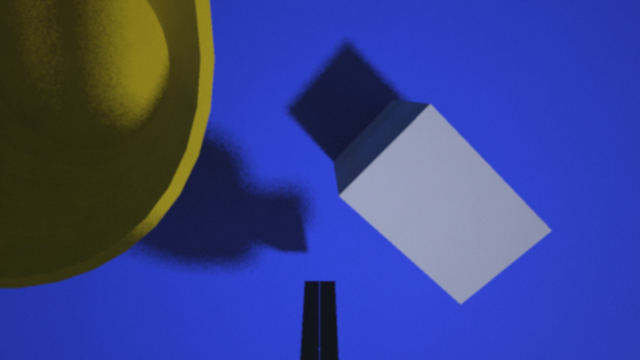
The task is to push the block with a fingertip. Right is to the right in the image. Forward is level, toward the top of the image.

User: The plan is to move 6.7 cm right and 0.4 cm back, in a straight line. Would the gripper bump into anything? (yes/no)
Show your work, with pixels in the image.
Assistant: Path of the gripper's tip: (319, 293) to (477, 301)
Height above the table: 2.9 cm to 2.9 cm
Nothing is in the way.
Answer: no

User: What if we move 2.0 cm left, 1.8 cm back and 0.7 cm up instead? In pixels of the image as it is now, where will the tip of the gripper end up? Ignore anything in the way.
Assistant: (270, 341)
